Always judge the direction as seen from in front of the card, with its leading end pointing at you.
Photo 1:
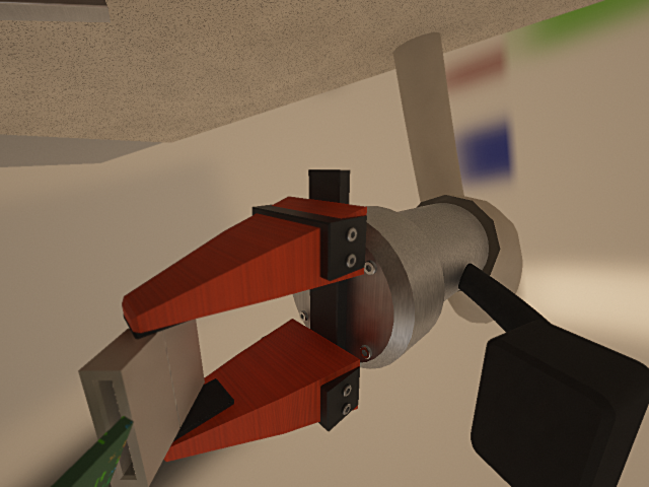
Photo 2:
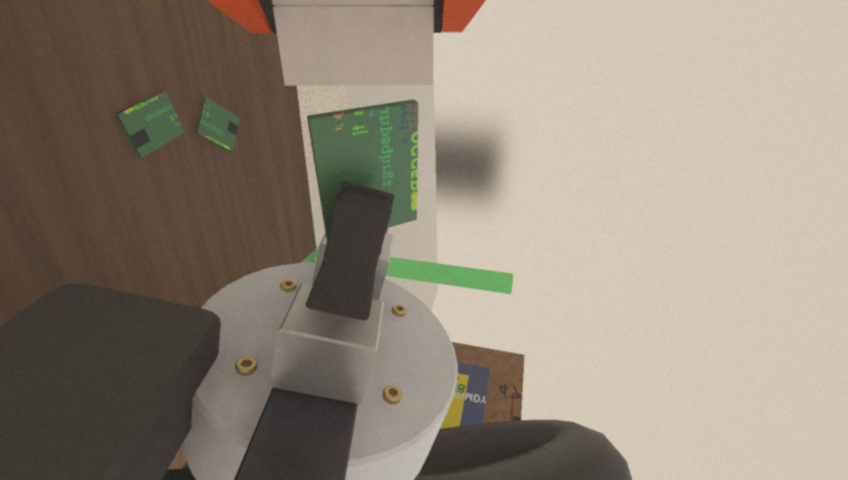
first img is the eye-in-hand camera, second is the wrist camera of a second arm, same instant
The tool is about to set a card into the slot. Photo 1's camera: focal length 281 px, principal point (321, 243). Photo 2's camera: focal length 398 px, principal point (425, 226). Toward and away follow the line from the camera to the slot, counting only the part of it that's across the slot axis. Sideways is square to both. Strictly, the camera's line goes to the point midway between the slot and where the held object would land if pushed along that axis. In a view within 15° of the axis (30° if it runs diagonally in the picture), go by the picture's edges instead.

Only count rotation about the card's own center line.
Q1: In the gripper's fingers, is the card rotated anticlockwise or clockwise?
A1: anticlockwise
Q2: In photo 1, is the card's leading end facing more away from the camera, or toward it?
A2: away
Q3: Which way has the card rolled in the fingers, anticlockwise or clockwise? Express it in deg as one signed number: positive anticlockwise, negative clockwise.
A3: 27.6
